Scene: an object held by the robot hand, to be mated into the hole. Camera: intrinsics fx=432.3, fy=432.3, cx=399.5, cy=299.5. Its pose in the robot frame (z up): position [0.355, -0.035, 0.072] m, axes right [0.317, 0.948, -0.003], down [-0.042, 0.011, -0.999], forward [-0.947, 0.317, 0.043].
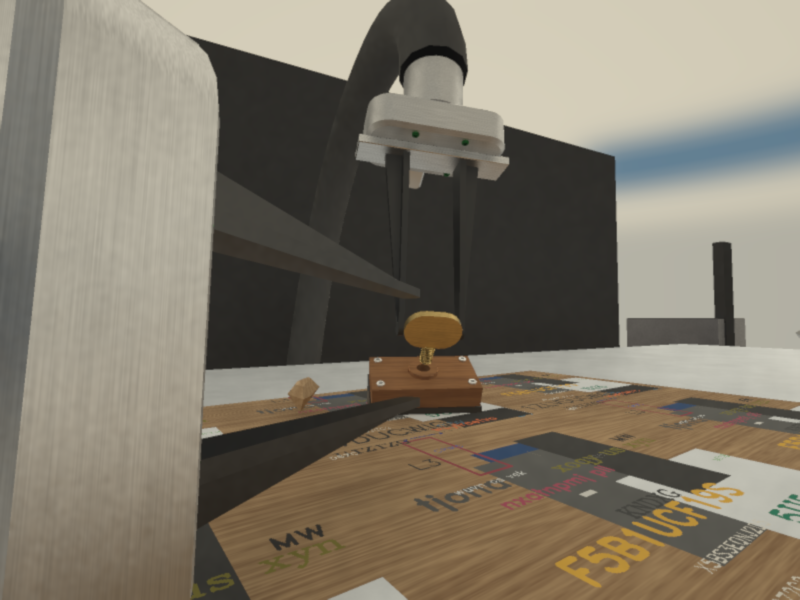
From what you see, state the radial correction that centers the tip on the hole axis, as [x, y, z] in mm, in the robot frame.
[-2.7, 0.3, 1.4]
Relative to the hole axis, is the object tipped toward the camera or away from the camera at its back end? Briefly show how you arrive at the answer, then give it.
If it were straight, the object would be seen about 59° from end-on
It's seen about 49° from end-on
Its back end leans 59 - 49 = 10° toward the camera, so its tip points away from the camera
Answer: toward
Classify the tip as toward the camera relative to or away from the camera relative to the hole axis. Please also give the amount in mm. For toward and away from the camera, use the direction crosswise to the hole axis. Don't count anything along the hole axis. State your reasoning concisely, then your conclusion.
Tip at (425, 360), hole at (423, 367)
Gap along the axis ≈ 7.2 mm
Pushed straight in, it lands at (424, 370)
Its miss has a component of 2.4 px toward the camera
Scale that way ≈ 0.83 px/mm
Offset = 2.4 / 0.83 = 2.9 mm
Answer: toward, 2.9 mm
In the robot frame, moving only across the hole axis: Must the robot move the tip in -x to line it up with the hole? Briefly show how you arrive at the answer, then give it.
Move right ≈ -0.9 mm, along [0.38, 0.92, -0.09]
Move away from the camera ≈ 2.9 mm, along [-0.82, 0.38, 0.43]
x: -0.9 × 0.38 + 2.9 × -0.82 = -2.7 mm
Answer: yes
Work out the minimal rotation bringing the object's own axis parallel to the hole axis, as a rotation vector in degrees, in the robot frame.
[2, -12, -2]
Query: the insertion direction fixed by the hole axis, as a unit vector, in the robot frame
[-0.43, 0.09, -0.90]
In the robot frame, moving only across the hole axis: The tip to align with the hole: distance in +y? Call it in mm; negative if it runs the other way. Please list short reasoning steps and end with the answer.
Move right ≈ -0.9 mm, along [0.38, 0.92, -0.09]
Move away from the camera ≈ 2.9 mm, along [-0.82, 0.38, 0.43]
y: -0.9 × 0.92 + 2.9 × 0.38 = 0.3 mm
Answer: +0.3
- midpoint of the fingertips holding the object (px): (430, 337)
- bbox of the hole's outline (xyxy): [416, 364, 430, 371]
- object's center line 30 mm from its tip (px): (434, 324)
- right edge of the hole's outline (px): (430, 368)
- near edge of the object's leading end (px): (424, 364)
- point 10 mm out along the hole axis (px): (424, 354)
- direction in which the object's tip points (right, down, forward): [-0.15, 0.81, 0.56]
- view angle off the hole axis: 58°
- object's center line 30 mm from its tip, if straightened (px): (428, 319)
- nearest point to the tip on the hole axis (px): (424, 358)
